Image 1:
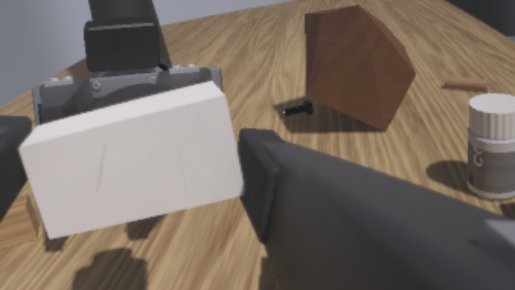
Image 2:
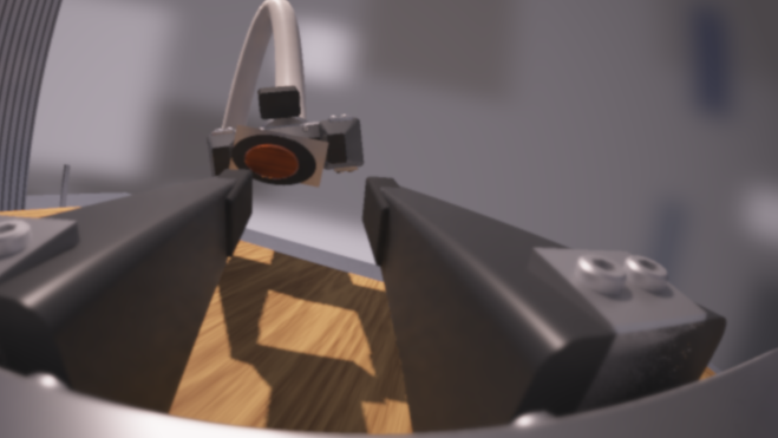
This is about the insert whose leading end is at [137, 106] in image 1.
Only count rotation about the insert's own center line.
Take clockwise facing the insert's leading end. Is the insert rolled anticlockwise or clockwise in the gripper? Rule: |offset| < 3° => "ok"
clockwise

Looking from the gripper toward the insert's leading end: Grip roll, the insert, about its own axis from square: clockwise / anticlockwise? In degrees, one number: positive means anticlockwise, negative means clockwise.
+18

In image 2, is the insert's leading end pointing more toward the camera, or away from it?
toward
